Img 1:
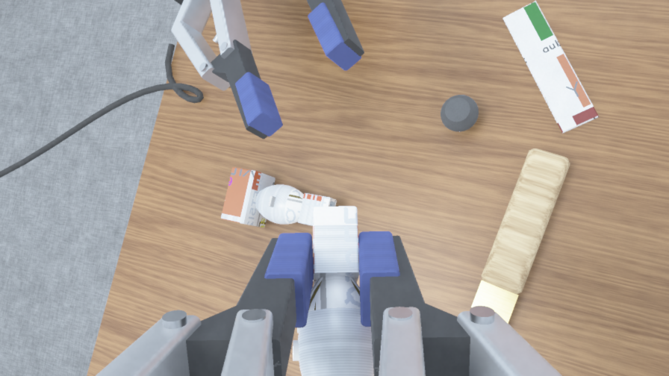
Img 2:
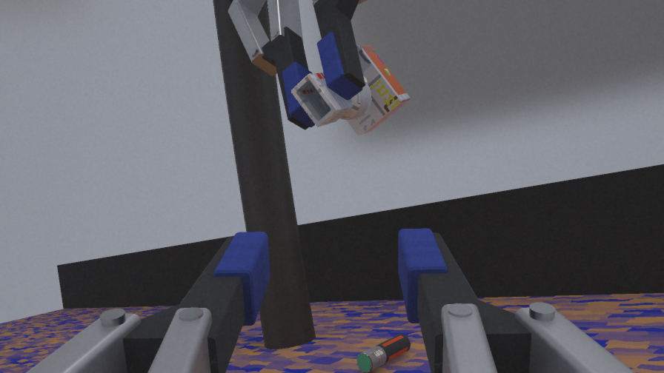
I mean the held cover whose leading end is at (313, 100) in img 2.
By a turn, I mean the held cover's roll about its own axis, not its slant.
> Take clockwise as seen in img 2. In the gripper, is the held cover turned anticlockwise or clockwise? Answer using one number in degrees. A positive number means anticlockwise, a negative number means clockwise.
5
